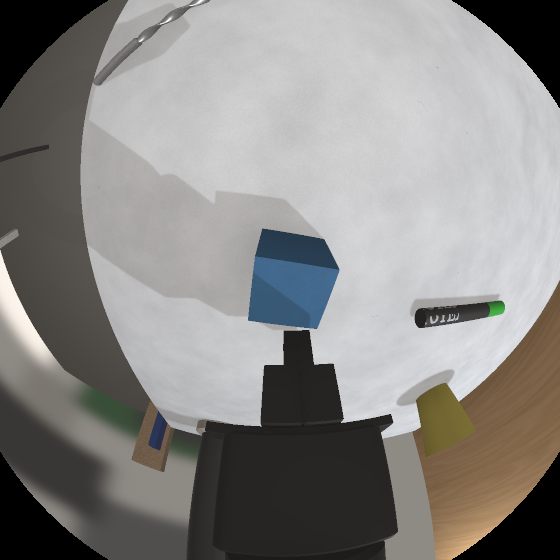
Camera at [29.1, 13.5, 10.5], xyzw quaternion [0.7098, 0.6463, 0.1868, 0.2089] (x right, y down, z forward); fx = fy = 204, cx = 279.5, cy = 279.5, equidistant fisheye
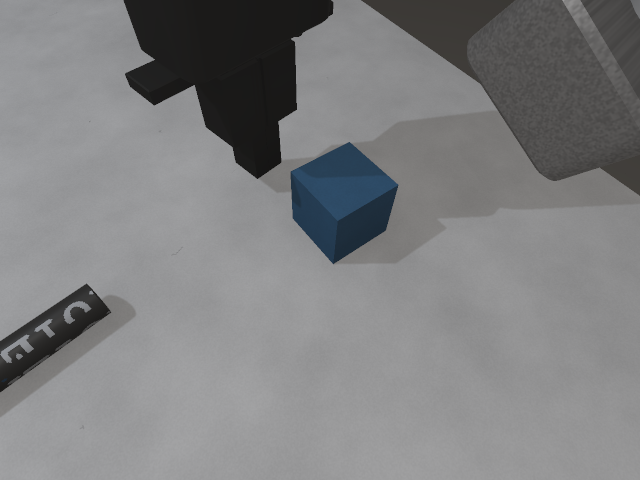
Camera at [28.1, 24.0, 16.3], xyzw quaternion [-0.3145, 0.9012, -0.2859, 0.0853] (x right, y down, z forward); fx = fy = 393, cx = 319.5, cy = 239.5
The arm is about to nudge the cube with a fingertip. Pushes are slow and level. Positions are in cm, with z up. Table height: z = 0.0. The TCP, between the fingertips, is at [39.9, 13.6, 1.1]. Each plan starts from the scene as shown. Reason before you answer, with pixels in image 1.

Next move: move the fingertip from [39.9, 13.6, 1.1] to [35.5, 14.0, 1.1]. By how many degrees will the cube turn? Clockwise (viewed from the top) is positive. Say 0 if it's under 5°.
Center of mass: [289, 276]
Path: [295, 337] to [299, 285]
Looking along the push, its line passes 0.6 cm right of the center of mass.
Pushing on the right turns it counterclockwise.
Answer: -10

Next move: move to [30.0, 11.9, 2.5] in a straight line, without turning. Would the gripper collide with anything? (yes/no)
Path of the gripper's tip: [295, 337] to [241, 191]
Height above the table: 1.1 cm to 2.5 cm
After 2.8 cm, a finger hits the cube at [301, 303].
Answer: yes

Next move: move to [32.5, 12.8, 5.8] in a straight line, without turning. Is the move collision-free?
Path of the gripper's tip: [295, 337] to [265, 293]
Height above the table: 1.1 cm to 5.8 cm
After 3.1 cm, a finger hits the cube at [308, 327].
Answer: No

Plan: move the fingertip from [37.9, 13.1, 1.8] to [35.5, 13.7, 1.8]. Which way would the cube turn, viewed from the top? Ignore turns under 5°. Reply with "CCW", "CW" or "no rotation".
Center of mass: [289, 276]
Path: [286, 325] to [295, 292]
Looking along the push, its line passes 0.5 cm right of the center of mass.
Pushing on the right turns it counterclockwise.
Answer: CCW

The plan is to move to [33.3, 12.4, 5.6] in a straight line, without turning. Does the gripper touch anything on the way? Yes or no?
Path of the gripper's tip: [295, 337] to [256, 310]
Height above the table: 1.1 cm to 5.6 cm
After 3.4 cm, a finger hits the cube at [303, 326].
Answer: Yes

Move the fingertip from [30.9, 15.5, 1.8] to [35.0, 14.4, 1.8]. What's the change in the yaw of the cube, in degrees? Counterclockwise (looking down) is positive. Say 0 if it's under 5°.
Center of mass: [289, 276]
Path: [329, 203] to [307, 284]
Looking along the push, its line passes 1.0 cm left of the center of mass.
Pushing on the left turns it clockwise.
Answer: -26
